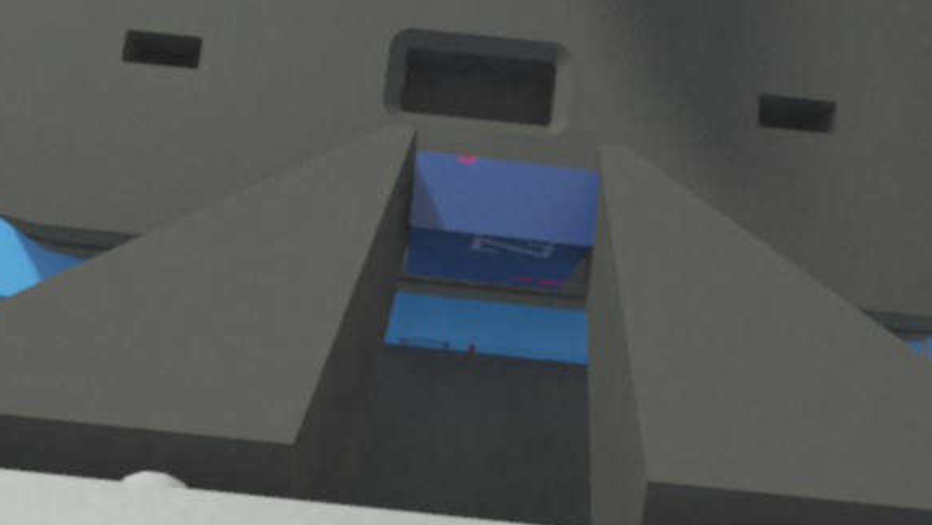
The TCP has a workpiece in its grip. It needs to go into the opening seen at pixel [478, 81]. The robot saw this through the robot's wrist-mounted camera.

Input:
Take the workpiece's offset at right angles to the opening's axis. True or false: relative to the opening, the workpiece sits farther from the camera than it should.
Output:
False
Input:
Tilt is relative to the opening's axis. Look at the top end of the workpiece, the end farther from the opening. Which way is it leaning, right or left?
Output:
Right
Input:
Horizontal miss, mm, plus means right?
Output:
4 mm
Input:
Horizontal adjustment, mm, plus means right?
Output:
-4 mm
